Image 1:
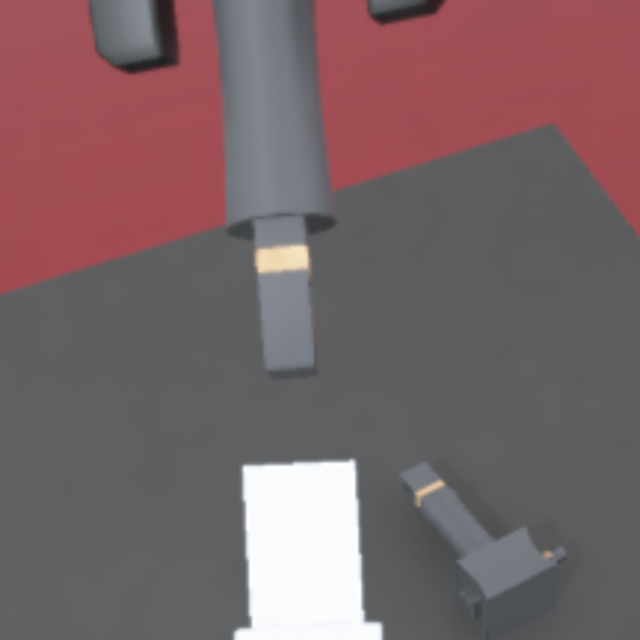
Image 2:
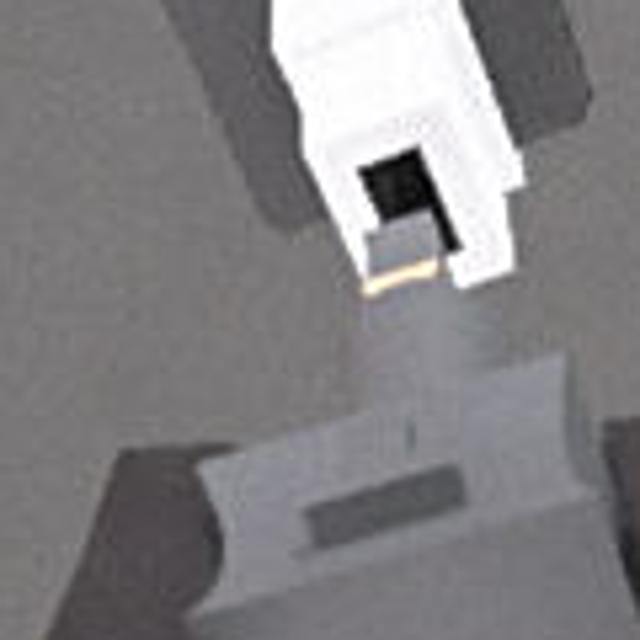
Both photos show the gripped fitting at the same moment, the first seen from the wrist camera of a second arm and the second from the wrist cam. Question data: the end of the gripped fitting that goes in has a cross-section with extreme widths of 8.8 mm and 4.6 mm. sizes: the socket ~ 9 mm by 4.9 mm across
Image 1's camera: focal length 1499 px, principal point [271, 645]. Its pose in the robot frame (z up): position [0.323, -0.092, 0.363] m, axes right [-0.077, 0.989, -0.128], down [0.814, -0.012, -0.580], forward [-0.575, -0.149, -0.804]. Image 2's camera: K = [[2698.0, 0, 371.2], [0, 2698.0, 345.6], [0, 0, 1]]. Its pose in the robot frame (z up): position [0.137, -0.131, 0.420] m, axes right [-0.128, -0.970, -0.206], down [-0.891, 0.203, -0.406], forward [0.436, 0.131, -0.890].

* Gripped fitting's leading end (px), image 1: [292, 373]
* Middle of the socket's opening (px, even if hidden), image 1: [298, 475]
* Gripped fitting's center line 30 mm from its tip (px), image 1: [267, 54]
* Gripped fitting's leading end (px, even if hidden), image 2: [417, 276]
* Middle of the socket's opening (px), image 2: [410, 209]
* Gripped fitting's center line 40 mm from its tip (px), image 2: [445, 568]
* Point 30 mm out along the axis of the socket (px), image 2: [432, 436]
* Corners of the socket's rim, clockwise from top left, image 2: [353, 168], [419, 143], [466, 250], [401, 274]
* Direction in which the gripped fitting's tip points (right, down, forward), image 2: [-0.02, -0.41, 0.91]
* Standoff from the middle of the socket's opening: 10 mm
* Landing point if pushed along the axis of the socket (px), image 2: [410, 209]
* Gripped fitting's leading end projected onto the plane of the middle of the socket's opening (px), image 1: [298, 475]
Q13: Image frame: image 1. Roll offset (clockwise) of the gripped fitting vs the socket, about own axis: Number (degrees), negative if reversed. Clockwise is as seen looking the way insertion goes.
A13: 4
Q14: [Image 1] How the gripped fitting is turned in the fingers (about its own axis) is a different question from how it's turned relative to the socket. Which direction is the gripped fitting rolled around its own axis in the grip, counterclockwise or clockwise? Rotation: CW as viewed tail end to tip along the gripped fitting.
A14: Counterclockwise
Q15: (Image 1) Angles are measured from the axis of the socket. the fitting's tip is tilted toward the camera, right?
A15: no
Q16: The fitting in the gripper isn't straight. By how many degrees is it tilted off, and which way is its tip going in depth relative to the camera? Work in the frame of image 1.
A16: 5°, tip away from the camera
